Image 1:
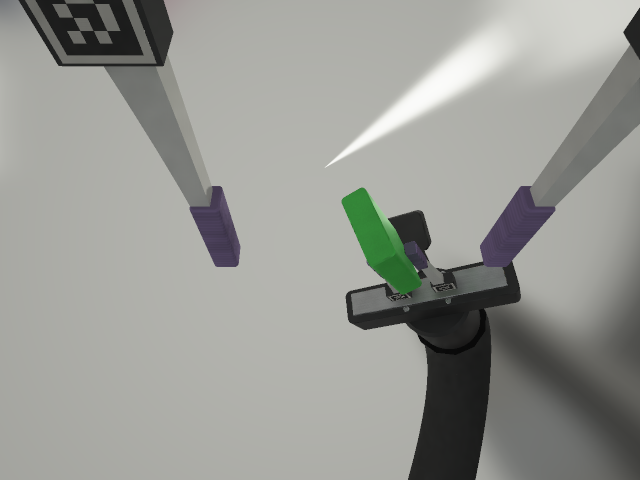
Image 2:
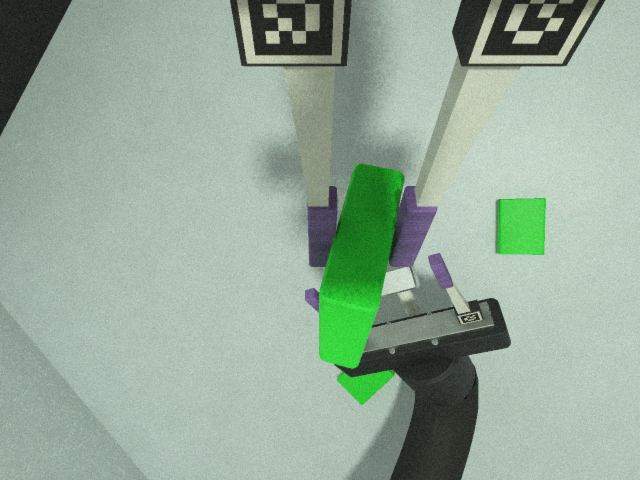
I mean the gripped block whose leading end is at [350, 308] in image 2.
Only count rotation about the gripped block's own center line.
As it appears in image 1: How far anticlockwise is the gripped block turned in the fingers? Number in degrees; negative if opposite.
15
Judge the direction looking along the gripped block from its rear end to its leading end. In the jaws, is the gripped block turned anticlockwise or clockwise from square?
Clockwise
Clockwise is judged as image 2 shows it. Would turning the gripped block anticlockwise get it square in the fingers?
Yes
